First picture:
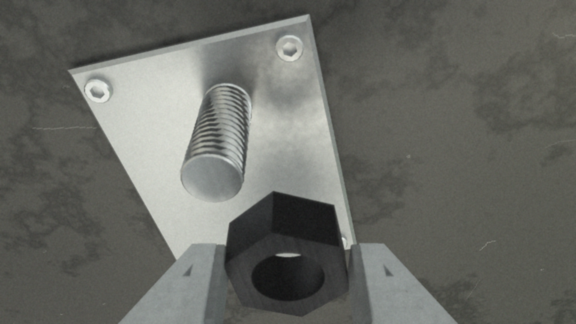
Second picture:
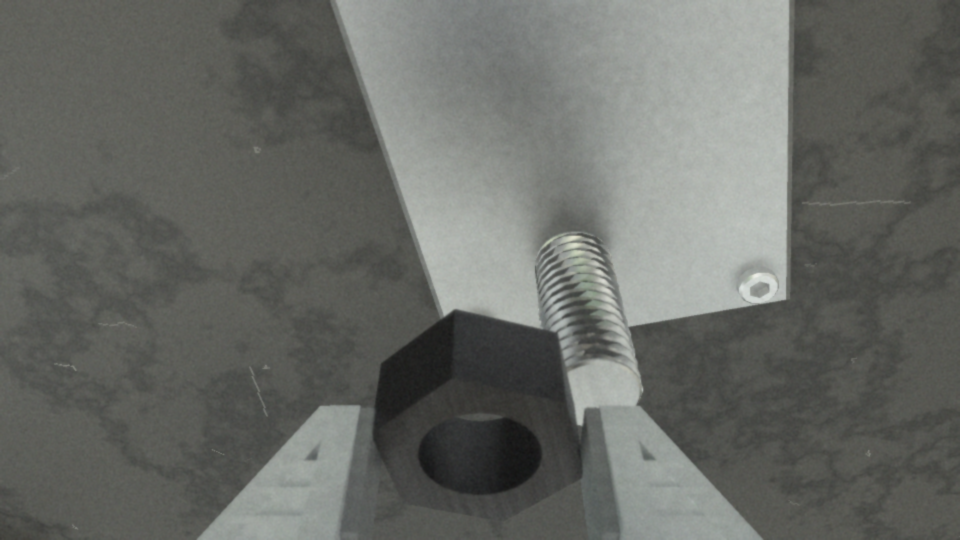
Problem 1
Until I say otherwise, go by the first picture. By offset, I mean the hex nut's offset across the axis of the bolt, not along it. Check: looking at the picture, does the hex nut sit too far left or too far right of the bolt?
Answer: Too far right

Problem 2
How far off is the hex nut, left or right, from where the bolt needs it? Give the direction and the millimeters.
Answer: 15 mm right

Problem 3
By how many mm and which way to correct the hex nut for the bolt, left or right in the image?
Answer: 15 mm left

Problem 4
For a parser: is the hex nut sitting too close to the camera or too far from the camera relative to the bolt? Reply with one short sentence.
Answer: It is too far from the camera.

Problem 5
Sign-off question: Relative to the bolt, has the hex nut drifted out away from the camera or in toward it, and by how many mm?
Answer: Out away from the camera, 6 mm

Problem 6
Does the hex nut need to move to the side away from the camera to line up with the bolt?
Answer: No
